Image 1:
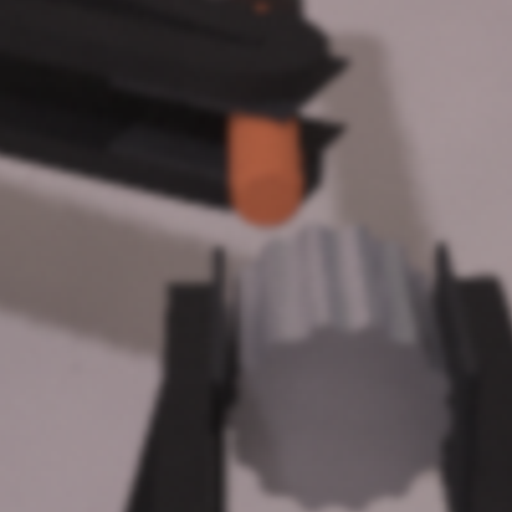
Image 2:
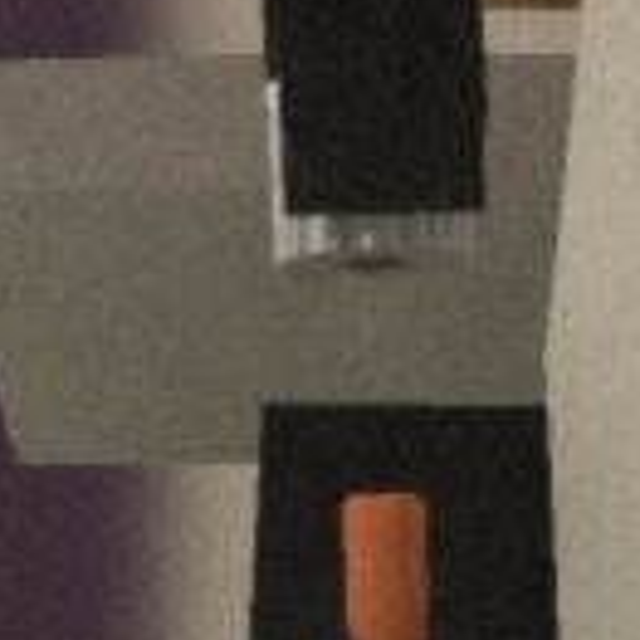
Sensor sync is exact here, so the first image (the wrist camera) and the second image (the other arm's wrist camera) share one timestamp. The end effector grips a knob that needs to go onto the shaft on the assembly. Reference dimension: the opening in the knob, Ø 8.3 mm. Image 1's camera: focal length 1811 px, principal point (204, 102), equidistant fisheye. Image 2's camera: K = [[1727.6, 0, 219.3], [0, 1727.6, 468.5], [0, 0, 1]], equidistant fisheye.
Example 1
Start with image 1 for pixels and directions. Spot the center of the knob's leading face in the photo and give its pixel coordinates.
(329, 314)
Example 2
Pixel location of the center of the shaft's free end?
(267, 200)
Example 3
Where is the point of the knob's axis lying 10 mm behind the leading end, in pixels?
(335, 367)
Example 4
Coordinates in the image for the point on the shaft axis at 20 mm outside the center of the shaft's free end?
(273, 288)
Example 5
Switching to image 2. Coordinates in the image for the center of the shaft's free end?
(383, 496)
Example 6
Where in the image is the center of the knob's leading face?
(374, 263)
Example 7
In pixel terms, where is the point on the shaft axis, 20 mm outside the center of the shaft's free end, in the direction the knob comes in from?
(374, 298)
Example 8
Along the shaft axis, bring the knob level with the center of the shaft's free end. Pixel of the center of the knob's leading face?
(384, 498)
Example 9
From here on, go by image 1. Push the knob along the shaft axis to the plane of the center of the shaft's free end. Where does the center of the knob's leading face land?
(316, 204)
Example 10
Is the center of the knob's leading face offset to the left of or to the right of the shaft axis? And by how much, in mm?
5 mm right
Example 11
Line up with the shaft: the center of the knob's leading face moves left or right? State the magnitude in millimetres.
5 mm left
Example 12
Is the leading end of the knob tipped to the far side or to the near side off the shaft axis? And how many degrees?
0°
